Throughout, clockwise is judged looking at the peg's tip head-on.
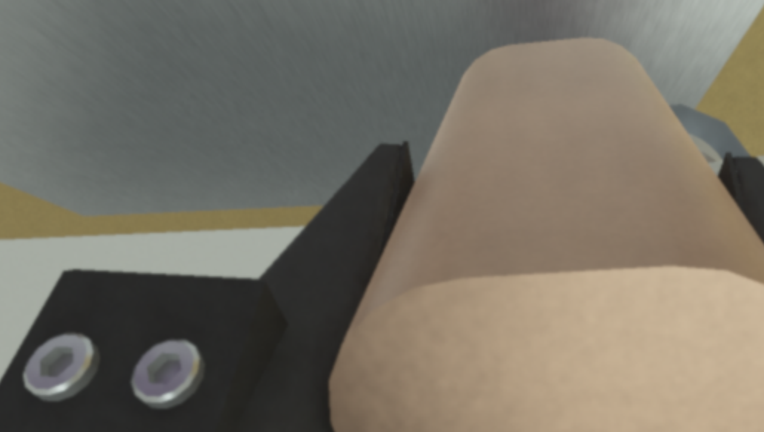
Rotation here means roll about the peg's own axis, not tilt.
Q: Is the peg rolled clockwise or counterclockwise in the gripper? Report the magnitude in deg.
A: clockwise, 7°
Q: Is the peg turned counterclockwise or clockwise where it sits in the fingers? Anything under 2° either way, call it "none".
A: clockwise
